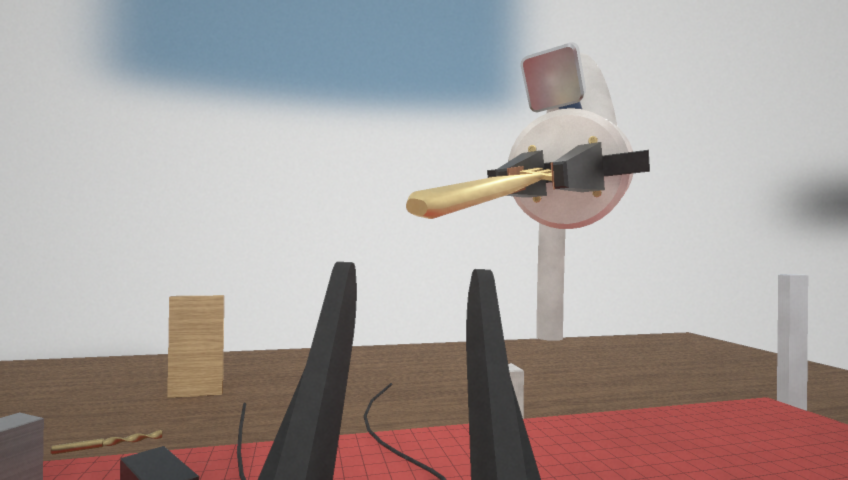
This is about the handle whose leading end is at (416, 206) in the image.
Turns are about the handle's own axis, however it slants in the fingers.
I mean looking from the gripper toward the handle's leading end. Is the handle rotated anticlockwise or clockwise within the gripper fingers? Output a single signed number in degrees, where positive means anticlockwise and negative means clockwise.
+16
